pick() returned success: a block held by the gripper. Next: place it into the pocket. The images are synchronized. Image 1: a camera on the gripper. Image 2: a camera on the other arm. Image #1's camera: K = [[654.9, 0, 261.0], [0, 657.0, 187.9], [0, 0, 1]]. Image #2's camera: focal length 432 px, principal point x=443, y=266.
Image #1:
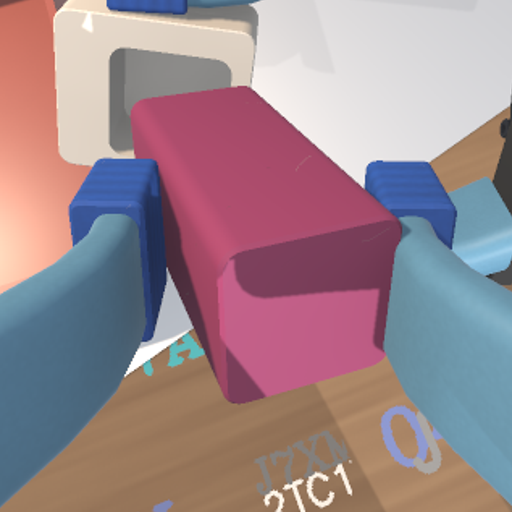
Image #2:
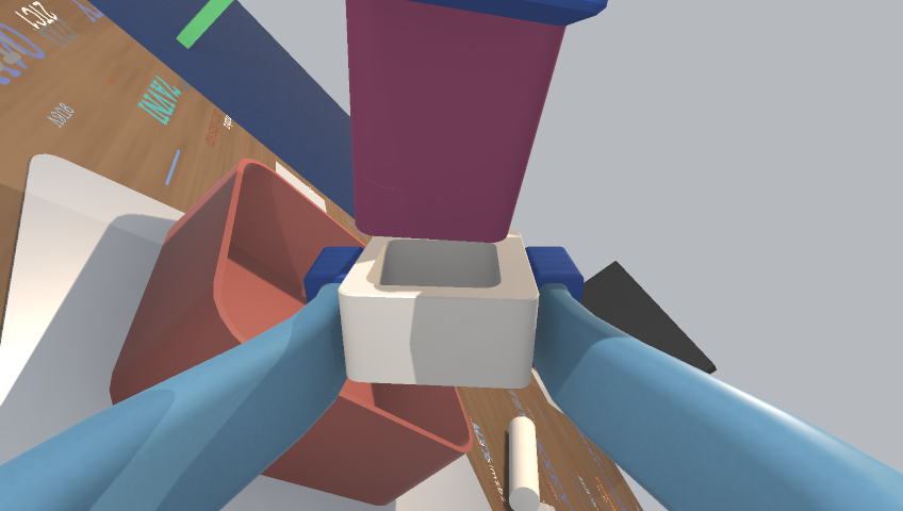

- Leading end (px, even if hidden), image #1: x=197, y=151
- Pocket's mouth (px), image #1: x=168, y=109
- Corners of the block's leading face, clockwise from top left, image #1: x=131, y=102, x=253, y=85, x=255, y=194, x=143, y=215
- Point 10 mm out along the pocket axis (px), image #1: x=160, y=134
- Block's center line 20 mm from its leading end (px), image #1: x=234, y=203
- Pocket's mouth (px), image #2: x=437, y=260
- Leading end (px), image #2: x=431, y=195
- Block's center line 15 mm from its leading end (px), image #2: x=441, y=103
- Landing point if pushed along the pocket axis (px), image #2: x=432, y=275
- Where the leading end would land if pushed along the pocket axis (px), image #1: x=205, y=115

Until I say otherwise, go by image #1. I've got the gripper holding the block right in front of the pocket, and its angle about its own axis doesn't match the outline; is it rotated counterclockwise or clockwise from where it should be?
It's rotated 7.1° counterclockwise from where it should be.

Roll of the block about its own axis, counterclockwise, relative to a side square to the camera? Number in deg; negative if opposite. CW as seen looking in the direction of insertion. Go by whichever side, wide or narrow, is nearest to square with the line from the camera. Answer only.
-29.0

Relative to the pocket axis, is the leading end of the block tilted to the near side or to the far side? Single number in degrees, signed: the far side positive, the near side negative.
11.6

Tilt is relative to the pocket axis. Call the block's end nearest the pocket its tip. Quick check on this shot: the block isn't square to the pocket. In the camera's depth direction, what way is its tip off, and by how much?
Away from the camera, 11.6°

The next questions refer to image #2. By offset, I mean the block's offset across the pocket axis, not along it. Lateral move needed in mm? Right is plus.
0.9 mm

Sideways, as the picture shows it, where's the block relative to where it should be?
Too far left
